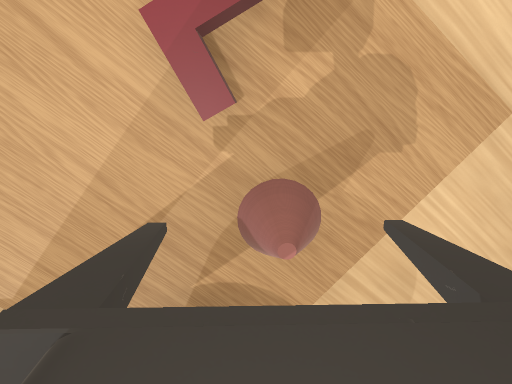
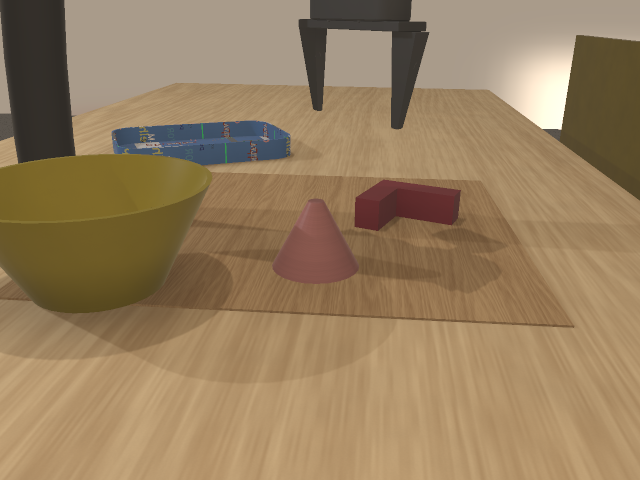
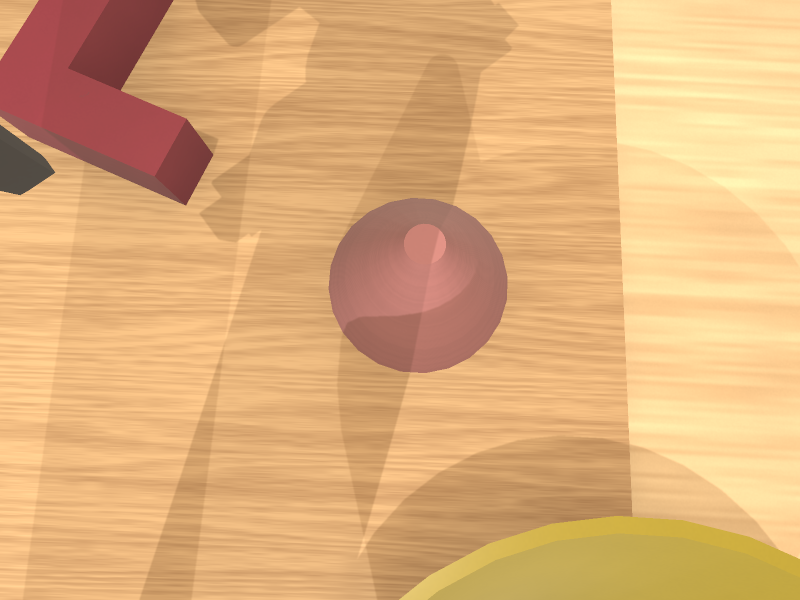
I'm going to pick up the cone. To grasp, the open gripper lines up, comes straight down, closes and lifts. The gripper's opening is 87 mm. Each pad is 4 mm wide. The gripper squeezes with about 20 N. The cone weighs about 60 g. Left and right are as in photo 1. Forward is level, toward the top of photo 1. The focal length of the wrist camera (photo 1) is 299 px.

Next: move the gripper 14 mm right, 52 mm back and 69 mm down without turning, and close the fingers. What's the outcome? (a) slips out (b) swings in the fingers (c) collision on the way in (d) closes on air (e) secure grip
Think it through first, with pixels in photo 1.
Open fingertips: [221, 254] and [349, 253]
Their height above the table: 34 mm
Way in: clear.
The fingers overlap it by 10 mm from their tips.
They meet a corner or a slope.
That's too steep for friction to hold.
Answer: a
